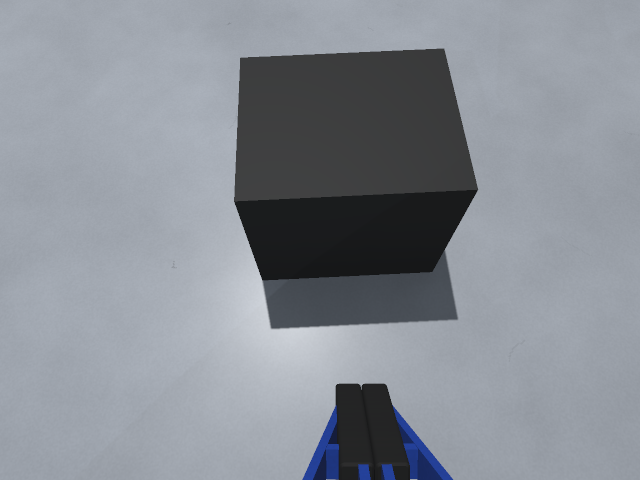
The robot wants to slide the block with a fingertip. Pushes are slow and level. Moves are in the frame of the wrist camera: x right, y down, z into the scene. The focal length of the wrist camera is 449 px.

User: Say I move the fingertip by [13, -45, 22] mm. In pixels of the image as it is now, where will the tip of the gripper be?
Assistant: [394, 241]

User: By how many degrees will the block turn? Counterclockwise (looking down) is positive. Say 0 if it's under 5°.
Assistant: 11

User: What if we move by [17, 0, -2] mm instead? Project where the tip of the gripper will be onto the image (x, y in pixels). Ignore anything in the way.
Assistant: [421, 399]
